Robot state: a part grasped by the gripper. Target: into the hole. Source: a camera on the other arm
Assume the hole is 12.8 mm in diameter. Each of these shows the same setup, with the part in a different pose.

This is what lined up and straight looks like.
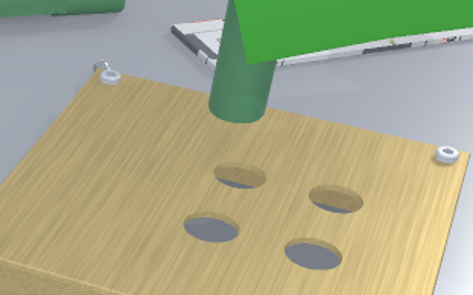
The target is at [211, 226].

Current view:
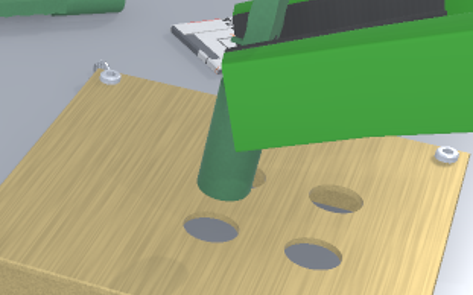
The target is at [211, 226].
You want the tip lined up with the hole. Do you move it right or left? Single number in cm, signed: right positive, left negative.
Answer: -0.08
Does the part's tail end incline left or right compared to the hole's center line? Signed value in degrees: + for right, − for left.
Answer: +2
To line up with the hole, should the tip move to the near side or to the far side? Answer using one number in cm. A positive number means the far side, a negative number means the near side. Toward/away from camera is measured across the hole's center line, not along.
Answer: +0.15

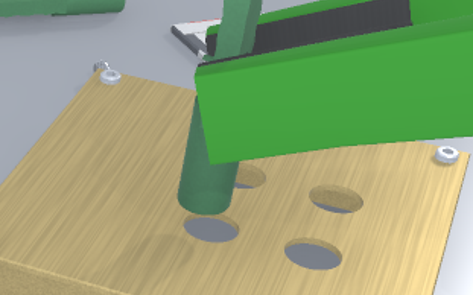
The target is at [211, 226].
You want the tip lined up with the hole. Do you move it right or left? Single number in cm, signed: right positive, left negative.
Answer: +0.29
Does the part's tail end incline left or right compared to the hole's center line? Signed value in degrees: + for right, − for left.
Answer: 0

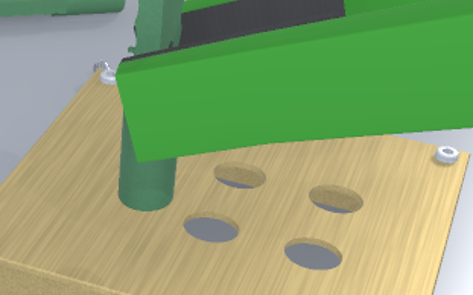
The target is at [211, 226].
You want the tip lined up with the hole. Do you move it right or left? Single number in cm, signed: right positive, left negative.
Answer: +1.55
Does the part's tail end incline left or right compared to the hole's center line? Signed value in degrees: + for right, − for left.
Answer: -4
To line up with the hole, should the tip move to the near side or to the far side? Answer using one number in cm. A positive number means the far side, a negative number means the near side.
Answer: +1.06

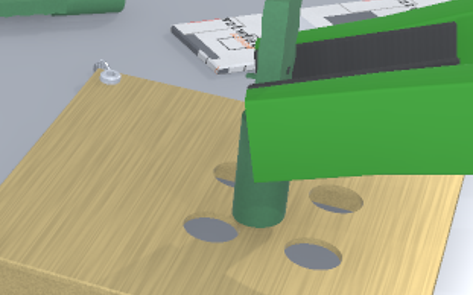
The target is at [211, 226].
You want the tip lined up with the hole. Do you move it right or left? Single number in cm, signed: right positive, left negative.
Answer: -0.97
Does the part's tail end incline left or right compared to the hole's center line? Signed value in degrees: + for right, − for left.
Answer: -6
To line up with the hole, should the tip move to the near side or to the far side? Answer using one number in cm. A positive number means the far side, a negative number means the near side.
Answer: -0.59

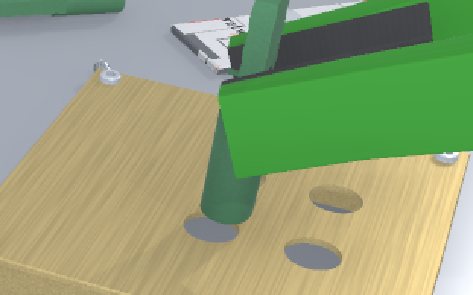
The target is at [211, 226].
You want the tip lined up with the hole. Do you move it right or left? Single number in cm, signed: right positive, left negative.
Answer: -0.24
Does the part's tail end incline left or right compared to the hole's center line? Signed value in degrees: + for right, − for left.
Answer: 0
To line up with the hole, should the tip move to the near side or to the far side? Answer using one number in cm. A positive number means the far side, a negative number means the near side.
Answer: -0.39

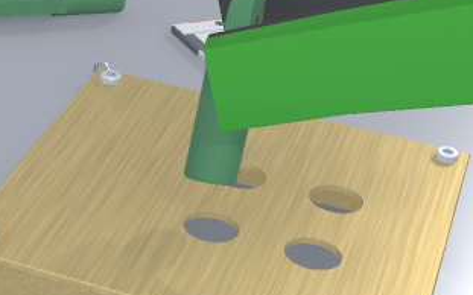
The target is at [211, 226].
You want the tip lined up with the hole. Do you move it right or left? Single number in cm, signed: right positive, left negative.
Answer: +0.25
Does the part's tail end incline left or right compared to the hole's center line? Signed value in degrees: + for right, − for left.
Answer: +1
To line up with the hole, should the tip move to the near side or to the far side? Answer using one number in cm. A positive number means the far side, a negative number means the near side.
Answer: -0.38

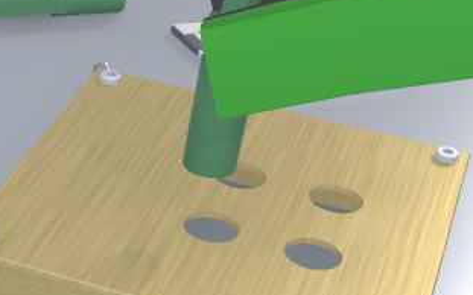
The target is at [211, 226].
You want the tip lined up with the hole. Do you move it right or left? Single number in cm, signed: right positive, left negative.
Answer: +0.33
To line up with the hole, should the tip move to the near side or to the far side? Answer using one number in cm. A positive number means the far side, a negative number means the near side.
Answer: -0.25
